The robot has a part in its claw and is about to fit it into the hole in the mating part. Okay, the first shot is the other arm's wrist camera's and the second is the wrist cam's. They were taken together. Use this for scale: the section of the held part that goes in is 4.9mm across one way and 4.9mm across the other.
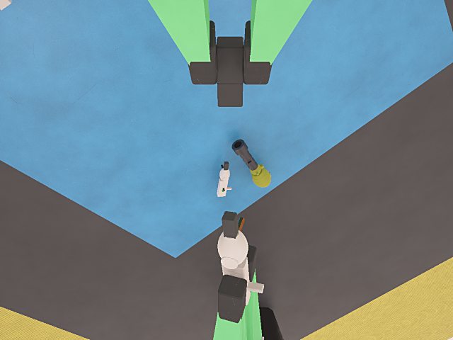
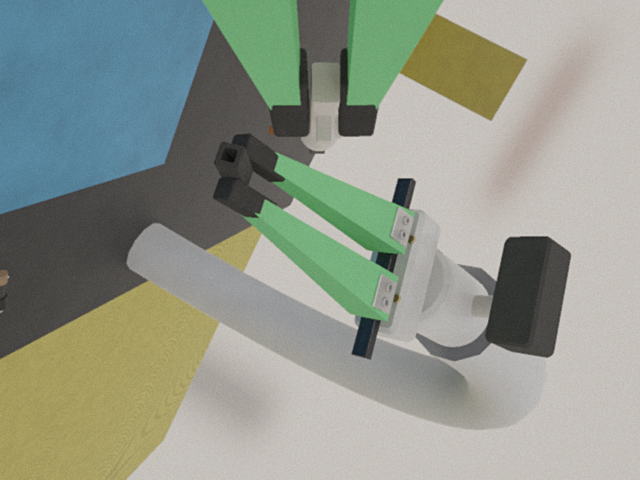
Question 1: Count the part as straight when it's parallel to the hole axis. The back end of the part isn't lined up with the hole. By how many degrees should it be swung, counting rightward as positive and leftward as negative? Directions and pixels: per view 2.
-2°
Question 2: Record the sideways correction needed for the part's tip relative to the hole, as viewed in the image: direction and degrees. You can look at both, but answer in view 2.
Right, 2°
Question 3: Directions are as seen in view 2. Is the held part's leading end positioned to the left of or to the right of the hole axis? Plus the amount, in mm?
Right, 29.6 mm
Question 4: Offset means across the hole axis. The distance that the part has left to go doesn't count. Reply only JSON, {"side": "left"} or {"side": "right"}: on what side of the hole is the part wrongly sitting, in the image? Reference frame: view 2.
{"side": "right"}
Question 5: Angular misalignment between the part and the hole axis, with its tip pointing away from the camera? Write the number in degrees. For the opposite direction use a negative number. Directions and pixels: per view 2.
7
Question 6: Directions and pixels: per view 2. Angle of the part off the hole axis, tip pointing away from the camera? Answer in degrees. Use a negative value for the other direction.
7
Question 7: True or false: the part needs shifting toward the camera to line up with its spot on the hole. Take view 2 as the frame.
False
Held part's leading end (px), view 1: (229, 215)
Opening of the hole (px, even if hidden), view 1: (230, 101)
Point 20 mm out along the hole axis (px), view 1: (230, 142)
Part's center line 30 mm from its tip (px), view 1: (235, 269)
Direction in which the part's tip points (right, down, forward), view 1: [-0.09, -0.81, -0.59]
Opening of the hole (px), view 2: (229, 155)
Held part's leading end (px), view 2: (317, 146)
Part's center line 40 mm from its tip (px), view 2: (323, 97)
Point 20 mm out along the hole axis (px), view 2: (219, 132)
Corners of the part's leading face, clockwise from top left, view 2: (309, 139), (324, 139), (324, 154), (309, 154)
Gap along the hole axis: 28.3 mm
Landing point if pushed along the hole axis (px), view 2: (318, 177)
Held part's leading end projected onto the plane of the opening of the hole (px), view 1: (229, 156)
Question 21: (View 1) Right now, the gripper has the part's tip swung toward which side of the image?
Left
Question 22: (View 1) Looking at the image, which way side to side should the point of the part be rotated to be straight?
Right
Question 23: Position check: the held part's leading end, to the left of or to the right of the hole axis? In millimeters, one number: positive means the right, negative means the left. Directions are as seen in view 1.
-0.4
